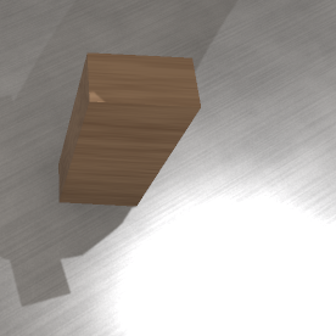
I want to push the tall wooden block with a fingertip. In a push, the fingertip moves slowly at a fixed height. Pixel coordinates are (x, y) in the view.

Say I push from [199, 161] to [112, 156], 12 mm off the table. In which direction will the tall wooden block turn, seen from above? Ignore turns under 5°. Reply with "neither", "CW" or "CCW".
CCW

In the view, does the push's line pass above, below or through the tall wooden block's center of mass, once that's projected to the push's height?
Above it

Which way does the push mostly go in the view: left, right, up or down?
left
